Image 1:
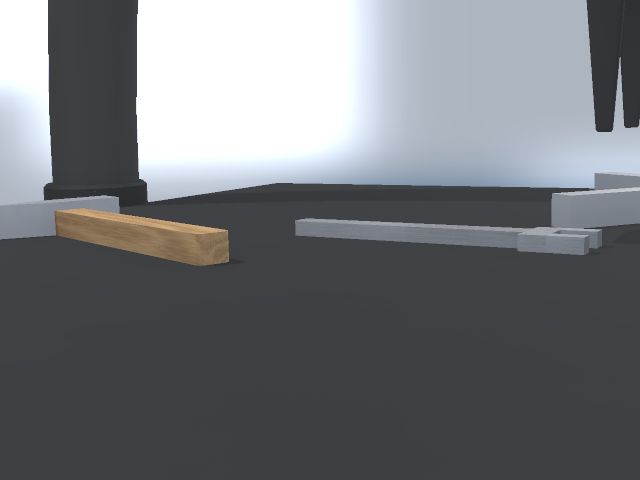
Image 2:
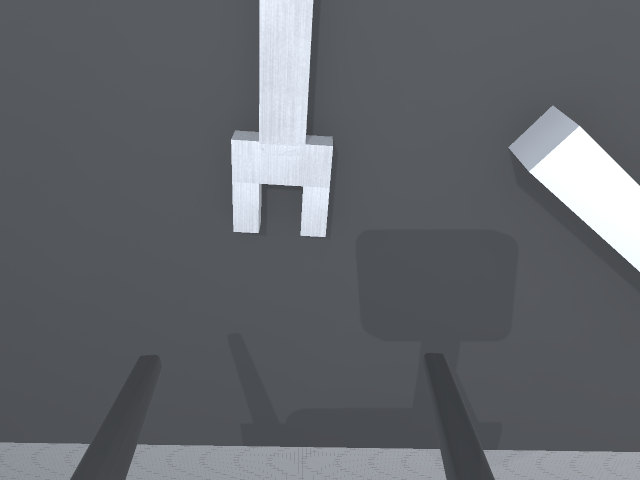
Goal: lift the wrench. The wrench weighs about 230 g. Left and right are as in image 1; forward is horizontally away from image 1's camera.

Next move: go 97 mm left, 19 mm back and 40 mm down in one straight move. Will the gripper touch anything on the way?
No.
